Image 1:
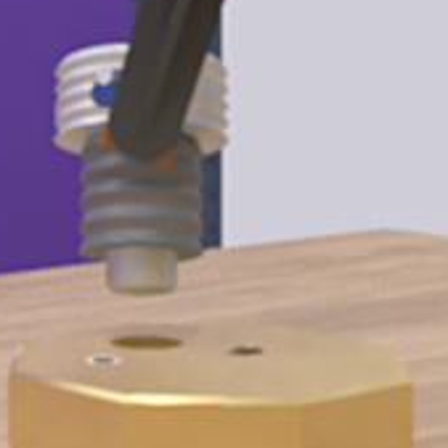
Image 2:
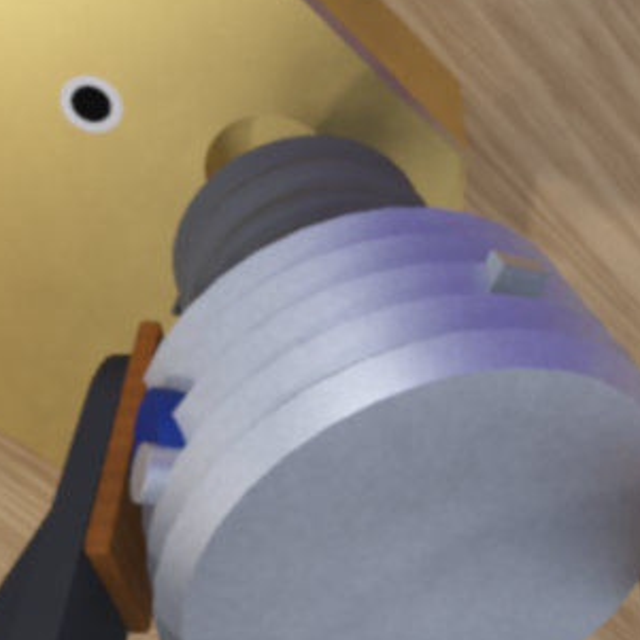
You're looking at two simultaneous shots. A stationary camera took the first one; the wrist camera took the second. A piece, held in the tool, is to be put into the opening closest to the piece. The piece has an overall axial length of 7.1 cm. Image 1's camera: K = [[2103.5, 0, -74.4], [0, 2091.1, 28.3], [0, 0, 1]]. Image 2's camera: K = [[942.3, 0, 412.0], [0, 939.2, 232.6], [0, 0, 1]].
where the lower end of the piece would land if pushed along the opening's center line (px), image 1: (141, 339)
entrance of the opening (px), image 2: (270, 174)
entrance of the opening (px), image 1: (146, 342)
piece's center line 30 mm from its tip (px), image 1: (141, 194)
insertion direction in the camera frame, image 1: [0.01, 1.00, 0.03]
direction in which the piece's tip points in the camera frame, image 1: [-0.03, 0.96, -0.29]
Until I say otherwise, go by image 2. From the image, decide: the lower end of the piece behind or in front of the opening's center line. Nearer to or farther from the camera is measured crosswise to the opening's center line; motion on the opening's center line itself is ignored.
in front
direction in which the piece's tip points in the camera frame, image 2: [-0.32, -0.50, 0.80]
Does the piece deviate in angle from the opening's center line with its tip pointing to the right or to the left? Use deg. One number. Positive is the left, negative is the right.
+18.1
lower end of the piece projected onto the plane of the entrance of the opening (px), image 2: (296, 168)
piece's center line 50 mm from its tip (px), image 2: (380, 426)
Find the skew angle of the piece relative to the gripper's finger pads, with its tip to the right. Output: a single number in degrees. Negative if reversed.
-18.7
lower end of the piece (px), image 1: (141, 290)
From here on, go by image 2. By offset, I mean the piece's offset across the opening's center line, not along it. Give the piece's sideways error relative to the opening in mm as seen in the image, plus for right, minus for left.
+4.0 mm
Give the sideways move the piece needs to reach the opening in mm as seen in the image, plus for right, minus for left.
-4.0 mm
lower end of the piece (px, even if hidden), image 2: (286, 213)
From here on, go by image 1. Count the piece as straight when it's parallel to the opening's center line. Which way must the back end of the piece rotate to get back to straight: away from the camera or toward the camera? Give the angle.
Toward the camera, 18.7°
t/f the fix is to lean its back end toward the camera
true
